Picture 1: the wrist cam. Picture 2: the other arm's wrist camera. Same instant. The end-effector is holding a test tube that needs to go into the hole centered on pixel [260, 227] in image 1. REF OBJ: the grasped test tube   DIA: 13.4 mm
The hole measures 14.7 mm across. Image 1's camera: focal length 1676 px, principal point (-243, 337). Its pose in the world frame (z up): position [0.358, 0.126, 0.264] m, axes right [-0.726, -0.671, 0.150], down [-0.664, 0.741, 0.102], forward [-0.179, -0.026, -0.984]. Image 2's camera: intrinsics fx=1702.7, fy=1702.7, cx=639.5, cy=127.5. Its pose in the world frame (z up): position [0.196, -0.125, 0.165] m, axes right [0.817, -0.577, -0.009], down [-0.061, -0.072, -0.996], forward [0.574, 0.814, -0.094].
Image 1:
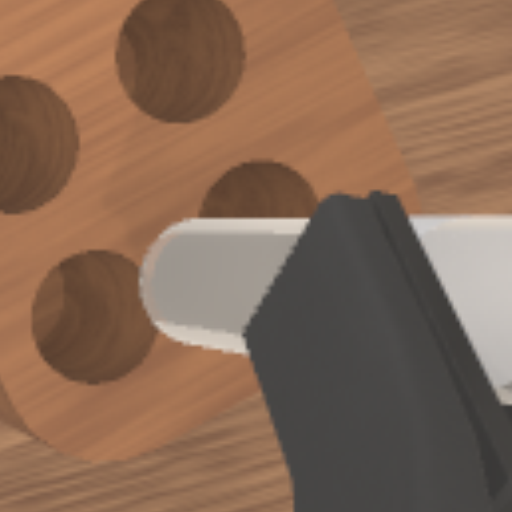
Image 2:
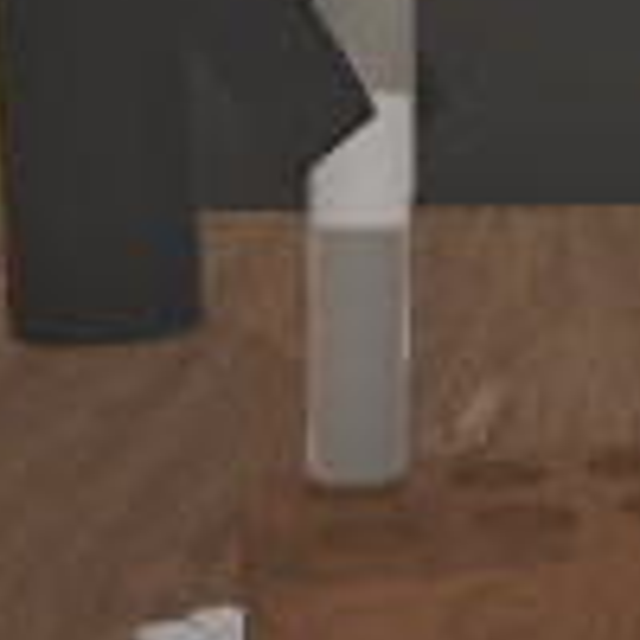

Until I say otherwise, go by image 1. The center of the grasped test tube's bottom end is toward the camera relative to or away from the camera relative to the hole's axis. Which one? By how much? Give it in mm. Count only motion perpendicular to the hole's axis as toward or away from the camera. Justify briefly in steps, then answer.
Image 1: tip at (196, 281), hole at (260, 227)
Image 2: tip at (357, 474), hole at (370, 534)
Let g be the gap along the axis, d the offset away from image 1's camera, and s the offset downward in image 1
s ≈ 6.6 mm
In image 1 it looks -5.8 mm out along the axis: 0.43 g + 0.9 d - 0.04 s = -5.8
In image 2 it looks 8.2 mm out along the axis: 0.95 g - 0.28 d + 0.15 s = 8.2
Solving: g = 5.1 mm, d = -8.6 mm
=> Toward, 8.6 mm
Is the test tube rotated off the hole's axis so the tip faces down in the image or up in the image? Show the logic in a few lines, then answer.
Tip at (196, 281)
50 mm back along its center line: (449, 304)
If it were straight, that would be at (461, 325)
The difference has a component of 19.7 px up in the image
At about 13.04 px/mm, that's 19.7 / 13.04 = 1.5 mm
Its tail end leans asin(1.5 / 50) = 2° that way, so its tip points down in the image
=> Down
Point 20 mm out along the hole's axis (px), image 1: (350, 235)
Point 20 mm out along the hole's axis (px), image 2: (367, 386)
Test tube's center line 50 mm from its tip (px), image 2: (362, 114)
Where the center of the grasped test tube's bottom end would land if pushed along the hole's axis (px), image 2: (358, 510)
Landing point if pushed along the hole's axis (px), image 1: (177, 278)
